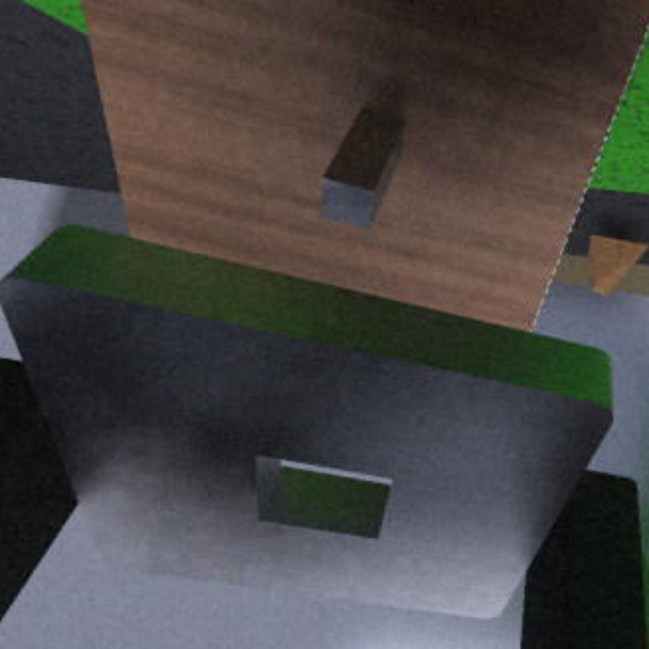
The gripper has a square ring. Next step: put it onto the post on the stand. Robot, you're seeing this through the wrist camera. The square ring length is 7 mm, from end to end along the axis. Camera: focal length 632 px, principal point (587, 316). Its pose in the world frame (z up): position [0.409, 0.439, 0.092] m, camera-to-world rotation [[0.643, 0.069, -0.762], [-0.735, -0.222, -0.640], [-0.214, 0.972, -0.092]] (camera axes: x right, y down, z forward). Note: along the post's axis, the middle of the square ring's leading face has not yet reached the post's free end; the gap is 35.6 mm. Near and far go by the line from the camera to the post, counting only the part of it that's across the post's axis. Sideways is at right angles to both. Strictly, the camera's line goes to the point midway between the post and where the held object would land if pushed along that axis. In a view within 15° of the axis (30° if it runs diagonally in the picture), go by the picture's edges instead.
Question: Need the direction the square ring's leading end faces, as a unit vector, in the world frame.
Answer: [-0.61, -0.32, -0.73]
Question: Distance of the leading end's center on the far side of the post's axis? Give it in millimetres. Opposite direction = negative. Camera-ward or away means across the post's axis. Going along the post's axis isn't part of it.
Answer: 1.8
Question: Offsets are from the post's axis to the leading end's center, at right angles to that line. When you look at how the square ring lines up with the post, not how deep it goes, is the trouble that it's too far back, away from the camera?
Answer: Yes
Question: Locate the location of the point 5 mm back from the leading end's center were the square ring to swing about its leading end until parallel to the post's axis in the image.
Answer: (327, 486)
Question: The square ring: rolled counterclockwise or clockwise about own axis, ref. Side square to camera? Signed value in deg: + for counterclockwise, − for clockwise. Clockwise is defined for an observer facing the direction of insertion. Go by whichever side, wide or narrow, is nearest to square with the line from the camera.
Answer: 7
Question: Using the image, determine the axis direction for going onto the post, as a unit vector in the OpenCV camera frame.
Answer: [0.00, -0.70, 0.72]
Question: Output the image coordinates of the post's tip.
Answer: (346, 205)
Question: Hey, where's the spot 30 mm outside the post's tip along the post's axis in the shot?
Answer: (268, 365)
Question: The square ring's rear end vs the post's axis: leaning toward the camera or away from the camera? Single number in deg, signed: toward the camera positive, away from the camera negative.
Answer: 1
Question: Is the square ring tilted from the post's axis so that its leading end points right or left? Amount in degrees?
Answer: 0°
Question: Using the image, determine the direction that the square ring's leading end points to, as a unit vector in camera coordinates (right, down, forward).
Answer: [0.00, -0.68, 0.73]
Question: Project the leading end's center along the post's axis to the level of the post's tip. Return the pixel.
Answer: (410, 241)
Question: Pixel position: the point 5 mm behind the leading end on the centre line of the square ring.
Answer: (327, 486)
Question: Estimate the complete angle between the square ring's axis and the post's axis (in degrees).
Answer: 1°
